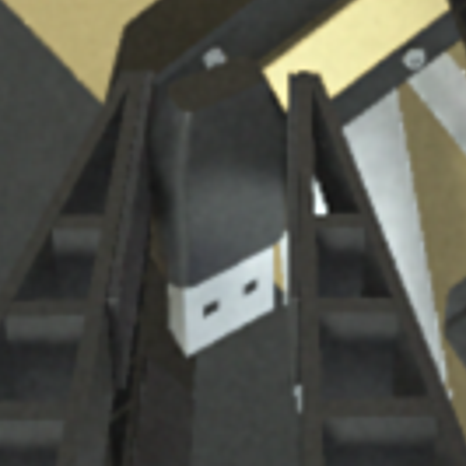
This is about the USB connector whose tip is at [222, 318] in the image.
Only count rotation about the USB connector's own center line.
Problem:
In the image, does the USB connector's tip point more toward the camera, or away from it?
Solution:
away
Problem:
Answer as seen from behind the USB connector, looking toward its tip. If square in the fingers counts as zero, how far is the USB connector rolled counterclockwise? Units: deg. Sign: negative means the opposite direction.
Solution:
32
